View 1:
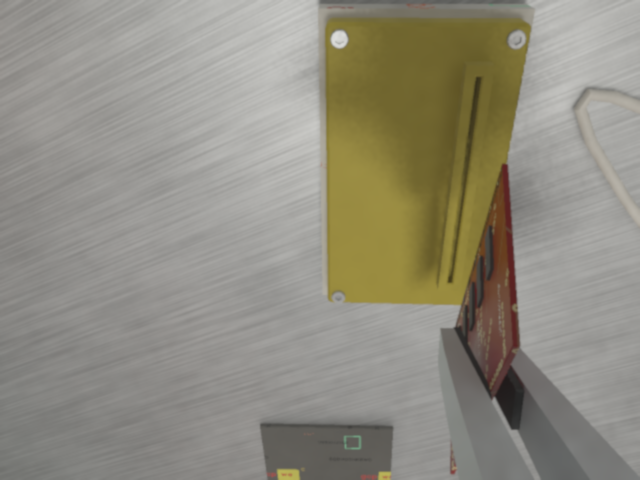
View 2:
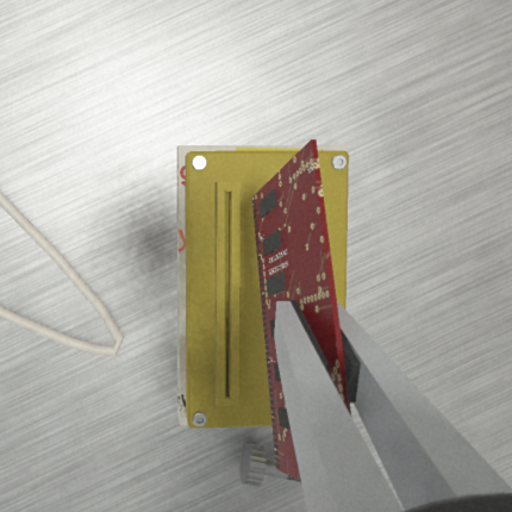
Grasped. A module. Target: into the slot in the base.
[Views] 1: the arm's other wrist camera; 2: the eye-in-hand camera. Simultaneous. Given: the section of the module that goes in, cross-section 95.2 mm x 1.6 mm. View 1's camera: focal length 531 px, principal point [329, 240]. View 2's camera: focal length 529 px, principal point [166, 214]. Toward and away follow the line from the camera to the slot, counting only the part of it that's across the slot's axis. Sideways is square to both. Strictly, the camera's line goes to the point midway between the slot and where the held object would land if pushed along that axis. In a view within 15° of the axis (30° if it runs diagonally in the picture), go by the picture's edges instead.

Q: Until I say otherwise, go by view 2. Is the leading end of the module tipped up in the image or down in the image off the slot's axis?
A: Down
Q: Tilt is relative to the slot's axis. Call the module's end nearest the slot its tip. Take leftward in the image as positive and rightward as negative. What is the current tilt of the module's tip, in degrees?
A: 7°
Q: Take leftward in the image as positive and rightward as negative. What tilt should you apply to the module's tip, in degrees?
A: -7°
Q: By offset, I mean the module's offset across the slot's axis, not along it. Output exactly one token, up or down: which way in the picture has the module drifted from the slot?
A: up
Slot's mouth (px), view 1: [462, 191]
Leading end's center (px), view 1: [474, 266]
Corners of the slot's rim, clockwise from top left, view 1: [475, 81], [481, 81], [452, 280], [448, 280]
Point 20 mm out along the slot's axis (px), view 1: [471, 214]
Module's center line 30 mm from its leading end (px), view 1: [475, 346]
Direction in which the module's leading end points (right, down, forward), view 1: [0.16, -0.78, 0.61]
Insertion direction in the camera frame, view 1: [0.05, -0.53, 0.85]
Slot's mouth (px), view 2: [228, 295]
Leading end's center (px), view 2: [265, 323]
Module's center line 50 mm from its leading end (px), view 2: [327, 309]
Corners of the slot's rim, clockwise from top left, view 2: [226, 195], [230, 195], [230, 393], [225, 393]
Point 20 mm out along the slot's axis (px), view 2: [235, 306]
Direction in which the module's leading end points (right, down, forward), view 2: [-0.16, 0.27, 0.95]
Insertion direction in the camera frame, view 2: [-0.05, -0.07, 1.00]
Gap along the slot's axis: 53 mm
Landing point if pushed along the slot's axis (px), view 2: [238, 292]
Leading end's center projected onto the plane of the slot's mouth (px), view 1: [451, 195]
